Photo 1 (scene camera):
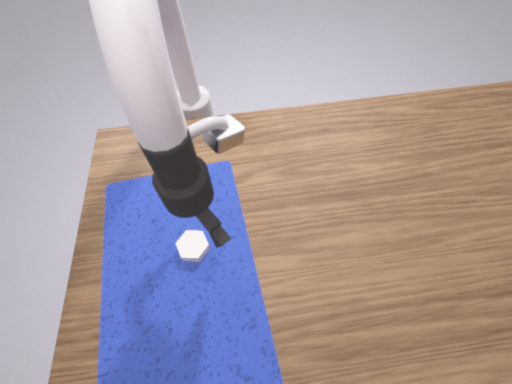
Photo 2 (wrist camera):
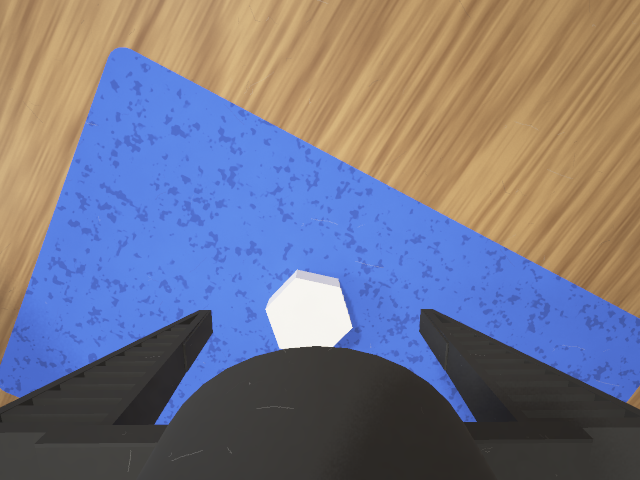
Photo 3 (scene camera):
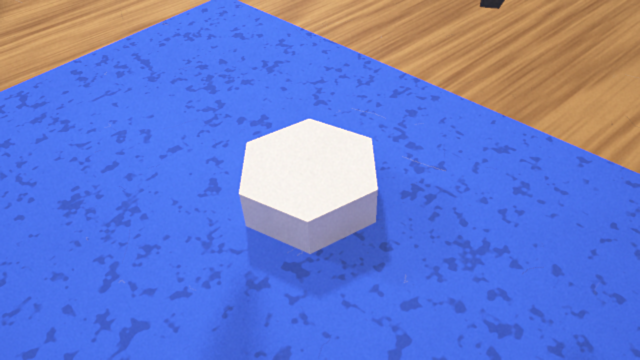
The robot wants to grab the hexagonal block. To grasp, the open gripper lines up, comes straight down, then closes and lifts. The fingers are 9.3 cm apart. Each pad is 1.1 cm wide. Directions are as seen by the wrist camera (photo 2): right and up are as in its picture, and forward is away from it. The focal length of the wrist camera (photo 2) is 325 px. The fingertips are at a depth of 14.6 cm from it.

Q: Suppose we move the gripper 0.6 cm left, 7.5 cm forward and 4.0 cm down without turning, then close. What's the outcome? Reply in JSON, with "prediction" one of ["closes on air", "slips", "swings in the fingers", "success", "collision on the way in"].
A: {"prediction": "slips"}
